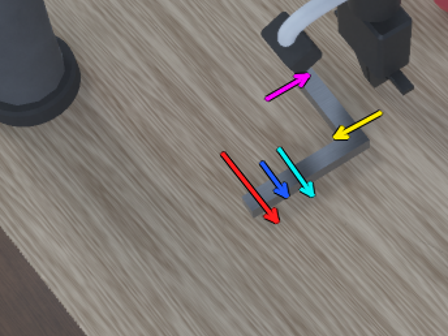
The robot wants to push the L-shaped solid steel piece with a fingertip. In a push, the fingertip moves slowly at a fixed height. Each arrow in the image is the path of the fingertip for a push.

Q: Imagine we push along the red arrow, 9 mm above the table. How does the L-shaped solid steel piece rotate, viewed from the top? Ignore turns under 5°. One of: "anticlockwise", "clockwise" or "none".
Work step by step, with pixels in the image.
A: The push goes from [223, 153] to [276, 221].
In the image, it goes mostly down.
The center of mass is at [314, 145].
The push's line passes left of the center of mass.
Pushing down, left of the center of mass, turns it counterclockwise.
Answer: anticlockwise
